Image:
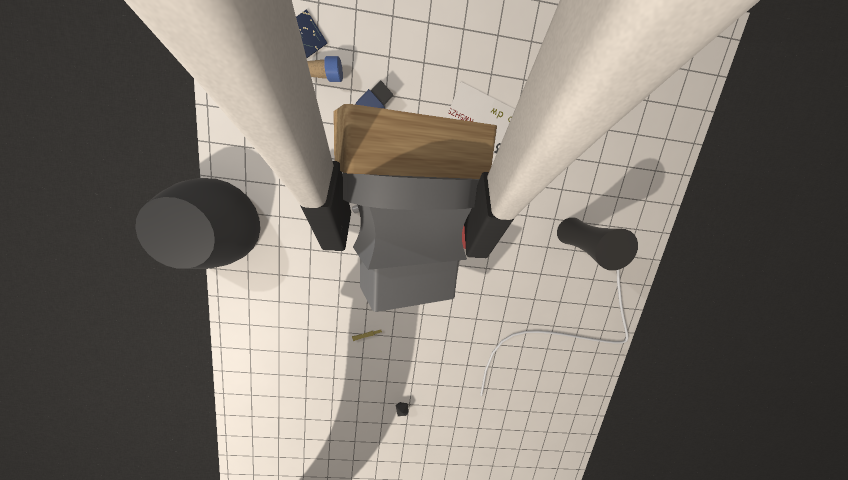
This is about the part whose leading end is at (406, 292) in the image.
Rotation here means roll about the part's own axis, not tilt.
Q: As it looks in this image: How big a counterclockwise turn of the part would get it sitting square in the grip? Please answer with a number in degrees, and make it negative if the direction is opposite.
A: -22
